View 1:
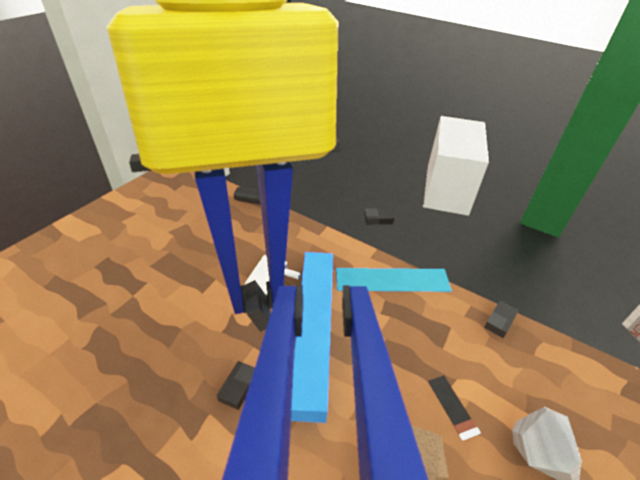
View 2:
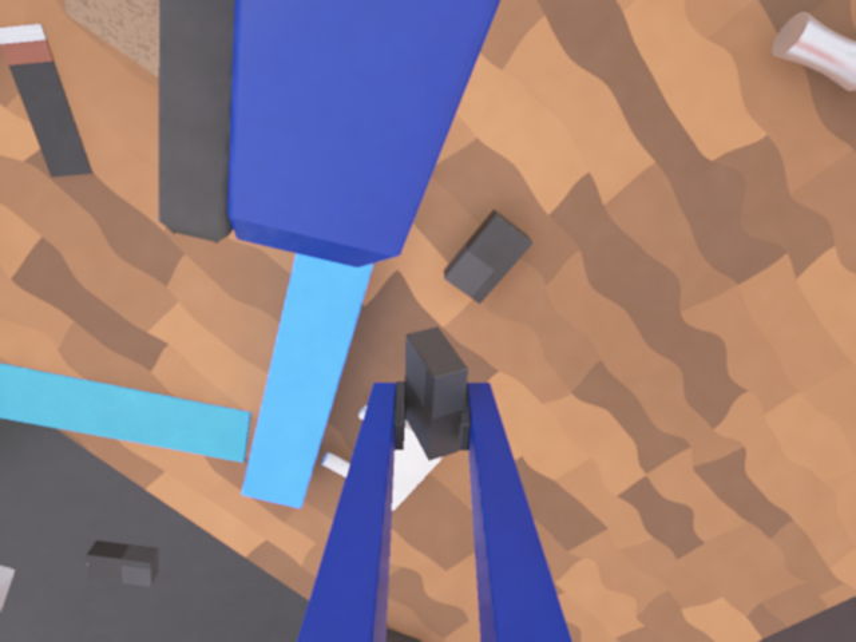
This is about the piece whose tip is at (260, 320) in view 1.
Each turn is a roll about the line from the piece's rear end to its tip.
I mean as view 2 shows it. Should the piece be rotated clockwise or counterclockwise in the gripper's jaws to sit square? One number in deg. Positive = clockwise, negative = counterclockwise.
24
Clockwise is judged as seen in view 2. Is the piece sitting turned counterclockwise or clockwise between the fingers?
Counterclockwise
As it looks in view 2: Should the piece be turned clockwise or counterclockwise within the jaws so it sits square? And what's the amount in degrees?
Clockwise, 24 degrees
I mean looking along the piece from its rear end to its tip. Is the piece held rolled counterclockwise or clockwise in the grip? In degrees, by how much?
Clockwise, 24 degrees
